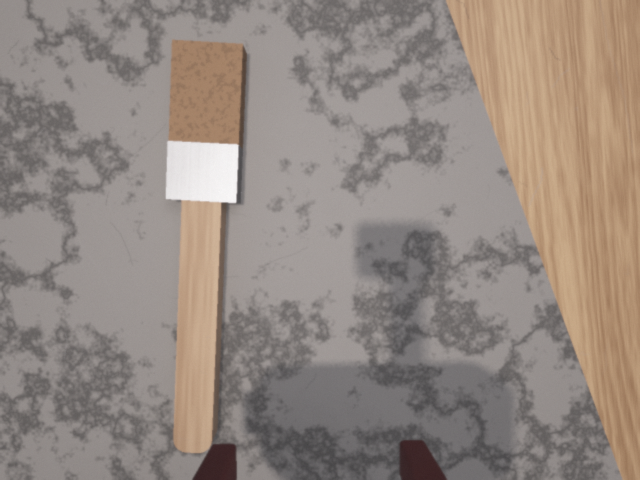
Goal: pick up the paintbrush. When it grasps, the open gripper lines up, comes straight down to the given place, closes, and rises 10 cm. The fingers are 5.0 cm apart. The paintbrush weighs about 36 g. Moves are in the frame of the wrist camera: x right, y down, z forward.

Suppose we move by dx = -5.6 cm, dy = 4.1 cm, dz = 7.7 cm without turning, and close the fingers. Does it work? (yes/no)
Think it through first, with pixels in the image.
Open fingertips: (150, 465) and (254, 463)
Their height above the table: 0.6 cm
Way in: clear.
Between the pads: nothing. They close 0.3 cm to the side of it.
Answer: no

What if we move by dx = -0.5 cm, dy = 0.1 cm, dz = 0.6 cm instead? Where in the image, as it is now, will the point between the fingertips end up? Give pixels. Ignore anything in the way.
(301, 455)

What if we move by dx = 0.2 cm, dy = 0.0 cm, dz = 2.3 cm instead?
(323, 428)

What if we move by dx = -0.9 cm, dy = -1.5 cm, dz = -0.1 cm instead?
(289, 412)

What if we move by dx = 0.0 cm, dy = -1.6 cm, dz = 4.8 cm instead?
(318, 363)

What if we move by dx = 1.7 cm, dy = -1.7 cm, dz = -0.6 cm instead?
(374, 413)

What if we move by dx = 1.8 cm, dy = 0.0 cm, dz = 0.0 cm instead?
(376, 460)
